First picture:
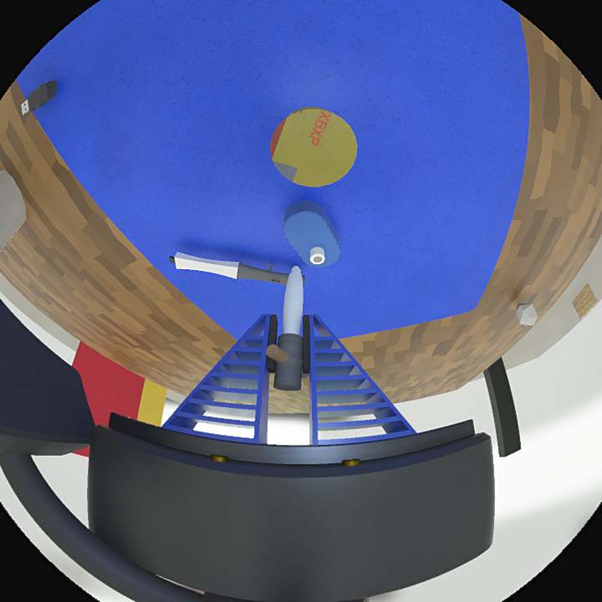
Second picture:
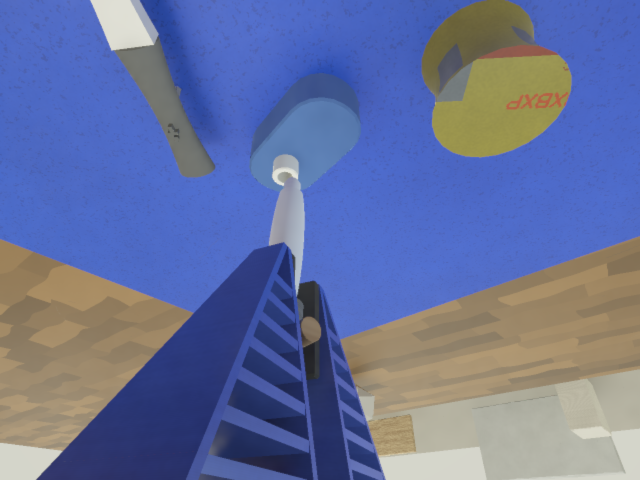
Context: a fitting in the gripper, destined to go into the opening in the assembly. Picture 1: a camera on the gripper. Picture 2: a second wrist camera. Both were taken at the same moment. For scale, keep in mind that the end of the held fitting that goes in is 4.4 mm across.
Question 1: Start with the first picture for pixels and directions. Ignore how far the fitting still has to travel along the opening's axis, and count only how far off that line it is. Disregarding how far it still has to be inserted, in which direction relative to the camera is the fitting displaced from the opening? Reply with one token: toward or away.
toward

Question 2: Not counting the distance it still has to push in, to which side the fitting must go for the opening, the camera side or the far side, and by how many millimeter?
To the far side, 9.2 mm.

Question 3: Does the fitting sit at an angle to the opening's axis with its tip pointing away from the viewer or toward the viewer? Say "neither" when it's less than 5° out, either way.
neither
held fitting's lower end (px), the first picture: (296, 268)
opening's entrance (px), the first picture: (317, 259)
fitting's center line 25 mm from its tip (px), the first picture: (292, 311)
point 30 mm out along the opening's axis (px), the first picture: (320, 303)
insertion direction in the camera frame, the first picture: [0.00, -0.81, 0.59]
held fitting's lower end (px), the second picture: (292, 181)
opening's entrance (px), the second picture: (285, 177)
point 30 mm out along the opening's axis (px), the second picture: (280, 255)
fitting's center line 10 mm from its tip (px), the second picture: (289, 208)
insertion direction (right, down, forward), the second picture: [0.00, -0.81, 0.59]
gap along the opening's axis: 15.4 mm
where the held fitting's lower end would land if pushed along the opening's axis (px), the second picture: (294, 142)
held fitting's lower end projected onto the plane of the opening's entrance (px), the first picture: (296, 247)

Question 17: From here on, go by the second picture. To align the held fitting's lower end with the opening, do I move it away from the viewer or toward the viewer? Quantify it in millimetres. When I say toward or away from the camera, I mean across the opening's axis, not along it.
14.4 mm away

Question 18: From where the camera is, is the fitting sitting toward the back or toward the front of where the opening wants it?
front
